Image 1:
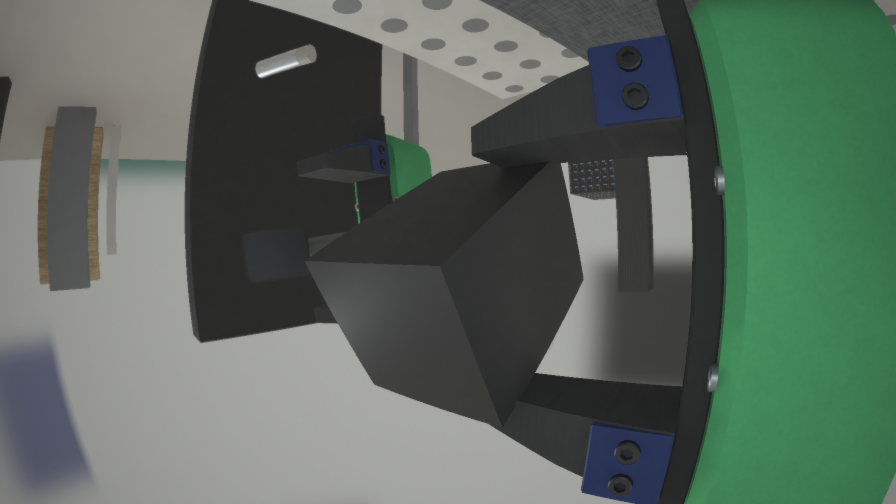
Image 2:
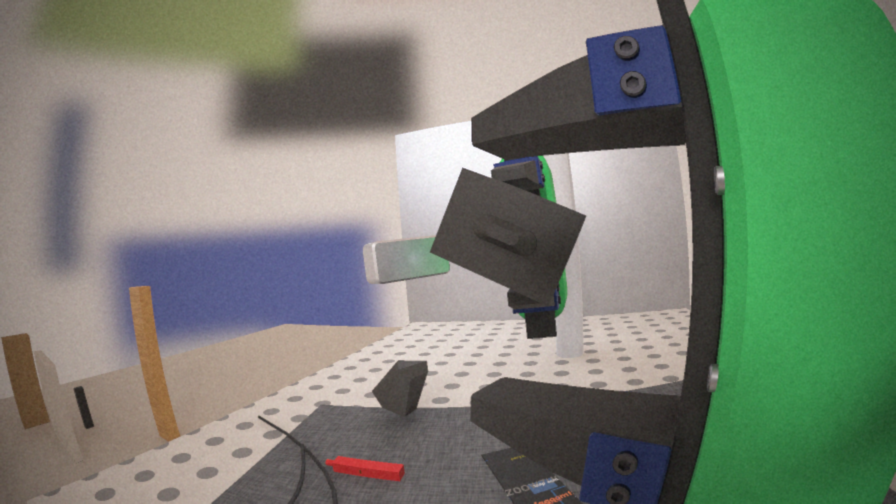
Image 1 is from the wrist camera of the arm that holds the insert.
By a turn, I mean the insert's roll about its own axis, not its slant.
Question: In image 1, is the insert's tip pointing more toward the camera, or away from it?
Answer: away
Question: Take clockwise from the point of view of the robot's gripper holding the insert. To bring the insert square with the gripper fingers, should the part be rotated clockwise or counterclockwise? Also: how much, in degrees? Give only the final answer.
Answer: clockwise, 30°
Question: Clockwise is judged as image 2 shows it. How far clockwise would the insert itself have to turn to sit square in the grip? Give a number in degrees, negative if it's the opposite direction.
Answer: -30
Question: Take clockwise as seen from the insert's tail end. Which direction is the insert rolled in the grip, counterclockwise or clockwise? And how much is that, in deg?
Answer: counterclockwise, 30°
